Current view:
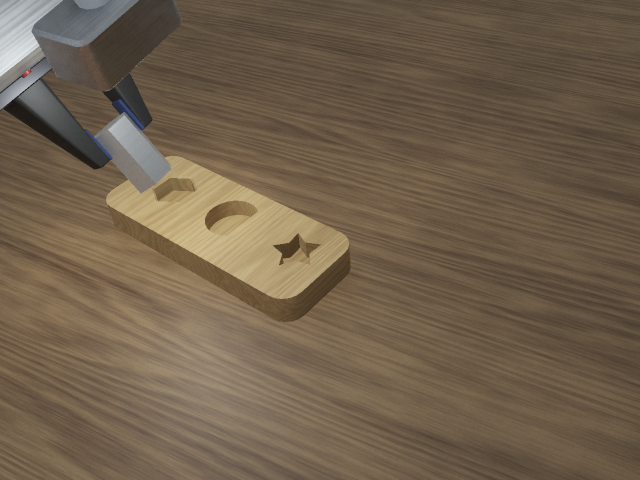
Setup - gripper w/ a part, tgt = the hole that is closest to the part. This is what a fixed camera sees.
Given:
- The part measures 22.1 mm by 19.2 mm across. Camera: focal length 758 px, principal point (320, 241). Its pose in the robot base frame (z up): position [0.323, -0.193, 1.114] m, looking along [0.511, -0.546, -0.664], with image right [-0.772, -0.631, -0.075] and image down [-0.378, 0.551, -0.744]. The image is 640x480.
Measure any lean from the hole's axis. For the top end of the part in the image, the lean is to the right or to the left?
left

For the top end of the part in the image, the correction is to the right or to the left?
right

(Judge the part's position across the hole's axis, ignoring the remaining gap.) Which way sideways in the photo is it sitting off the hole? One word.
left

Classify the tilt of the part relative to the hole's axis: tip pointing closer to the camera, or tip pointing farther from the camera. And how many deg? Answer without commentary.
23 degrees closer

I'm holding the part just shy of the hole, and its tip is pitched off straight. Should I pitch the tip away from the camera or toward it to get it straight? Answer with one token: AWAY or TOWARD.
AWAY

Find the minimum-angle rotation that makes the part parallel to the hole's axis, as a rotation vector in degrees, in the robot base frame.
[11, -32, 0]

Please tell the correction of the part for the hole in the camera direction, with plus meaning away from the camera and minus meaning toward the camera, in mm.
+5.8 mm

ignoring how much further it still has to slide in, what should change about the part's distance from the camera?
make it farther

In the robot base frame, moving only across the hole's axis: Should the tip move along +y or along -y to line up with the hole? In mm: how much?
9.6 mm -y

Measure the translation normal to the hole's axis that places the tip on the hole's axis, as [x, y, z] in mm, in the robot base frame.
[0.6, -9.6, 0.0]

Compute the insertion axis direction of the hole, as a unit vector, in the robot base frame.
[0.00, 0.00, -1.00]

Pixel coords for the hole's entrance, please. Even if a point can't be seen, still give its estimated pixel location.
(174, 188)

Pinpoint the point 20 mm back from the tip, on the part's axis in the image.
(128, 147)

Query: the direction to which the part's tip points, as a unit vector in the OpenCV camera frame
[0.58, 0.72, 0.38]

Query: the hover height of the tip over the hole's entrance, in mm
12.6

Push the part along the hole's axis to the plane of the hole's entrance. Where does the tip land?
(161, 198)

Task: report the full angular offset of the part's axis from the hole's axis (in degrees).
34
